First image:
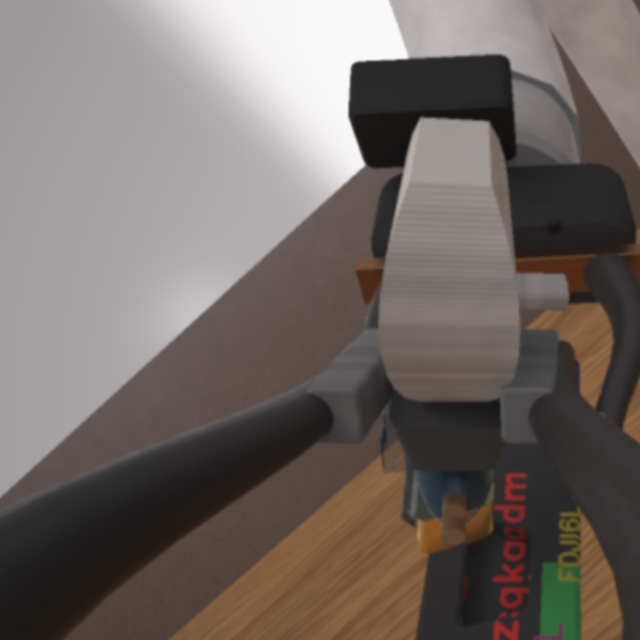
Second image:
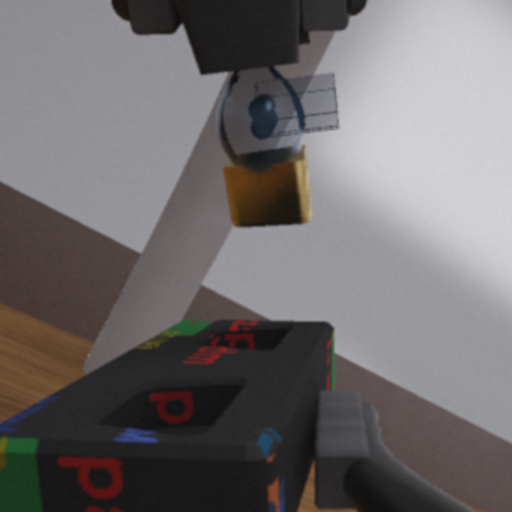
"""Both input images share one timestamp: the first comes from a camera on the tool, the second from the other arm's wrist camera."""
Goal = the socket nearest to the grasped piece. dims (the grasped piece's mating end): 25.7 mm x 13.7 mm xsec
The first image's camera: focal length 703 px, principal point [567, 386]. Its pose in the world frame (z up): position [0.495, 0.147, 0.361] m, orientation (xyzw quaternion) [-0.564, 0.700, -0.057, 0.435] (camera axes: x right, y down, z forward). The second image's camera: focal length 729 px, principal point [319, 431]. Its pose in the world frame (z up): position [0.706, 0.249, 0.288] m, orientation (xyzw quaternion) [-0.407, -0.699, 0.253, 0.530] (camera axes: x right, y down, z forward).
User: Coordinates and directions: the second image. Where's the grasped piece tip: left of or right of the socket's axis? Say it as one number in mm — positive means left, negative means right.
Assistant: -5.8
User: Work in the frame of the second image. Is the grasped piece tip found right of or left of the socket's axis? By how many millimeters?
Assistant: 5.8 mm right
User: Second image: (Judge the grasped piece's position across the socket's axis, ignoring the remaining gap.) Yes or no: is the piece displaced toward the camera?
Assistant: Yes
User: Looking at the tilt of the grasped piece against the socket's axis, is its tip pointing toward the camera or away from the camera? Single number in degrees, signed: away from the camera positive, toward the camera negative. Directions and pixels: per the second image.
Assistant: 9
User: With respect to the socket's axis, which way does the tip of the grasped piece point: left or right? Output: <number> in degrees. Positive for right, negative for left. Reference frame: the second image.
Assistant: 7
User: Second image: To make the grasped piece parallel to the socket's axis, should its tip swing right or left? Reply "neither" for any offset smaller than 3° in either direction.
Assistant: Left
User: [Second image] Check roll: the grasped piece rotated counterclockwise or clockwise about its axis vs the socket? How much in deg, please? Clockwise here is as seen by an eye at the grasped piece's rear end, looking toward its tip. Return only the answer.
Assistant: 6° counterclockwise
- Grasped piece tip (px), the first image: [456, 504]
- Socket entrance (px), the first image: [496, 567]
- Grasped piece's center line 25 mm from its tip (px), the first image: [455, 407]
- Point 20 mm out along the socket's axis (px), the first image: [488, 518]
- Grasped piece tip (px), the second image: [273, 214]
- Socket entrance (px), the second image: [245, 335]
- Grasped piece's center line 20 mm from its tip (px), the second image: [257, 91]
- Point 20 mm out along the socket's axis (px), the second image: [242, 227]
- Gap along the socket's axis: 22.3 mm
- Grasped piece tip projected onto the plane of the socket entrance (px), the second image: [276, 338]
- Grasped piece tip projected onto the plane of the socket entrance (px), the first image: [469, 559]
